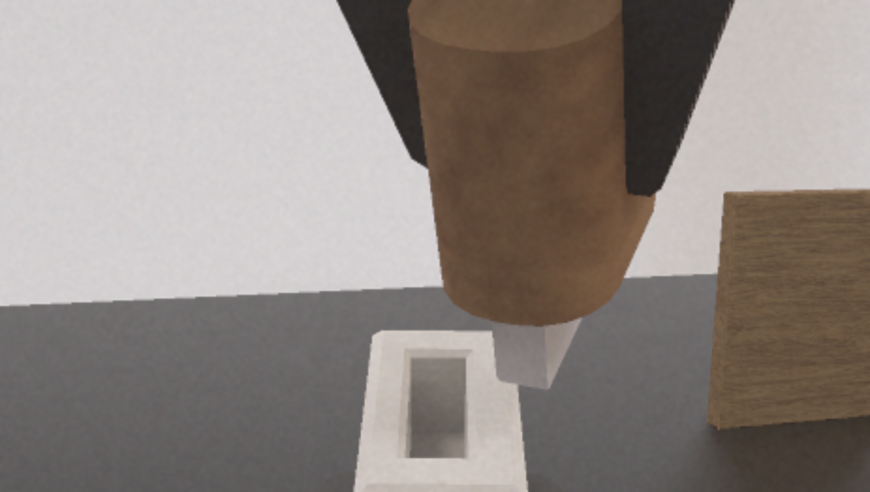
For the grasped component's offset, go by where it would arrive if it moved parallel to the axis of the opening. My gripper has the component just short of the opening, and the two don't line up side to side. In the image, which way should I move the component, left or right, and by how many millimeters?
Left, 11.8 mm

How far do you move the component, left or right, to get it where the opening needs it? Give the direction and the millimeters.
11.8 mm left

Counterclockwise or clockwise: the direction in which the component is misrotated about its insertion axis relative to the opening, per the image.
clockwise

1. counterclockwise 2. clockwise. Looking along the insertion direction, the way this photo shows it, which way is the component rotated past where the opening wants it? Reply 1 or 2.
2

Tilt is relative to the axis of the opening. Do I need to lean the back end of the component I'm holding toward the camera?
No.

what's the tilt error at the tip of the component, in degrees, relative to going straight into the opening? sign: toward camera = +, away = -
-13.8°

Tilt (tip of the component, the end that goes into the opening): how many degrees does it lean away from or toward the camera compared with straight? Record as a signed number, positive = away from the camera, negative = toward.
13.8°

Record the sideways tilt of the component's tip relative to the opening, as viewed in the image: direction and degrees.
Right, 5.6°

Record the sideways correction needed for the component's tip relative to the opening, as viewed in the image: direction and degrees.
Left, 5.6°

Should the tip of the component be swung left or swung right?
It should be swung left.
